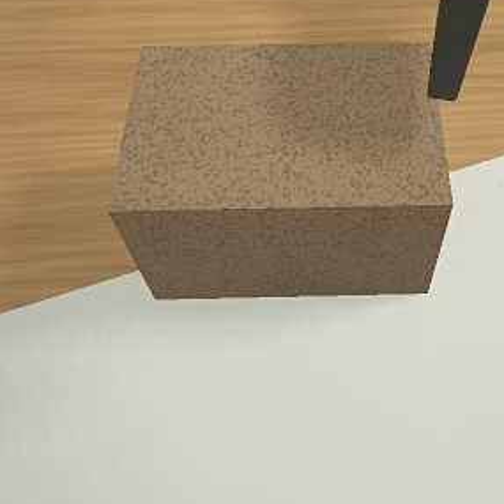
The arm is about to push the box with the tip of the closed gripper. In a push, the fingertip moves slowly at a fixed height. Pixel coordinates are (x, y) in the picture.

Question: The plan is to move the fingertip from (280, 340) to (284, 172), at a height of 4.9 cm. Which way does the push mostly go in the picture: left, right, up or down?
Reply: up

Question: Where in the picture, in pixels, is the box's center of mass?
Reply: (289, 174)

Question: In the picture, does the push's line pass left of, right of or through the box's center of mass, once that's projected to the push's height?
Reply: Through it

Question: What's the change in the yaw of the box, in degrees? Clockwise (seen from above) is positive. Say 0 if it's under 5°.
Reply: 0
